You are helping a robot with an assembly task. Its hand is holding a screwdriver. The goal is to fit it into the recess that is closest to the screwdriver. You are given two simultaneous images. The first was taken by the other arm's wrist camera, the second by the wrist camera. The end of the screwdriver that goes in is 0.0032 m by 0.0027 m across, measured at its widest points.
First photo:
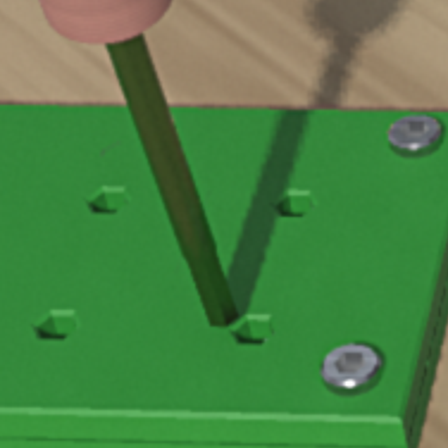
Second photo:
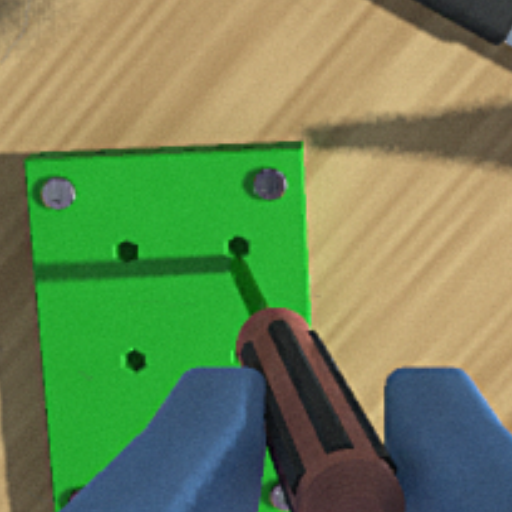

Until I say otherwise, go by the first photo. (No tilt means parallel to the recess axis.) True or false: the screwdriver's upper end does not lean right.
true
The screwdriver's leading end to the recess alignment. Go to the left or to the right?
Right
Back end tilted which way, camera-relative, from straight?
Toward the camera.
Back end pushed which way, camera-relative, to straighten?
Away from the camera.
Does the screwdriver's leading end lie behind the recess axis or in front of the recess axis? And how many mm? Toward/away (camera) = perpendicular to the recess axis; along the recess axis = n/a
Behind, 1.0 mm
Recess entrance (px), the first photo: [253, 329]
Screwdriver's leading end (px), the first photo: [222, 316]
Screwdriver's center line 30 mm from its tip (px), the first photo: [145, 98]
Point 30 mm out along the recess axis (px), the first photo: [193, 69]
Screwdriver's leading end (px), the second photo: [237, 265]
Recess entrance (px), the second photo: [237, 247]
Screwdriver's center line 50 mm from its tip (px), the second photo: [283, 364]
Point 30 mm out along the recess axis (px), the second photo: [223, 301]
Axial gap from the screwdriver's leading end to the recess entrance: 1.5 mm
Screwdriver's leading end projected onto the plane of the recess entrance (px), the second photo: [238, 263]
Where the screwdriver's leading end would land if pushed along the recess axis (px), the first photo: [225, 328]
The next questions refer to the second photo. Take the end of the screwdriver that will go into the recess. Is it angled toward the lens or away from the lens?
Away from the lens
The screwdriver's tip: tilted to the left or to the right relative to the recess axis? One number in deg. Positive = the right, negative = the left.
-10
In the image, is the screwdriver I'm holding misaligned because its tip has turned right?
No
